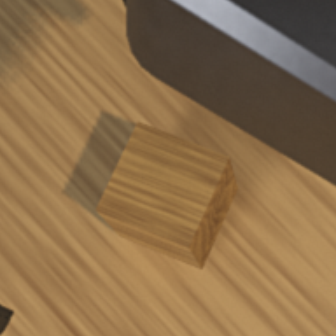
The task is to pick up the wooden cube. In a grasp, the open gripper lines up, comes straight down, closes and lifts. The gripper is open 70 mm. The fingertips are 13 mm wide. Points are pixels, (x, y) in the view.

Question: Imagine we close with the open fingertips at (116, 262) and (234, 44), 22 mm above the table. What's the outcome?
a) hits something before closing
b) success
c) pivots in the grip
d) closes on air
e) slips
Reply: b
